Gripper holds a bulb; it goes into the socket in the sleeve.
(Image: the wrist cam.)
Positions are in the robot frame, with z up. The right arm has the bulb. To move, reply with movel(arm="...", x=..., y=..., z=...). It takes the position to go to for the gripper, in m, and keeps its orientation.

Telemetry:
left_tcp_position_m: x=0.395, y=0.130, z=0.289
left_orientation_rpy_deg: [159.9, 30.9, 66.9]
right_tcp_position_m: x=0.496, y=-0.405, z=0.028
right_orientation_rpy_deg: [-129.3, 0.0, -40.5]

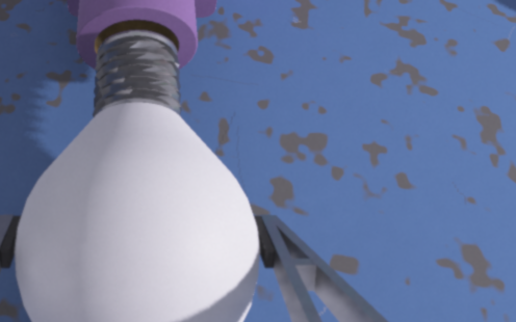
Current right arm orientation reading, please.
[-129.3, 0.0, -40.5]

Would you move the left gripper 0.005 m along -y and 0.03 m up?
movel(arm="left", x=0.395, y=0.125, z=0.319)
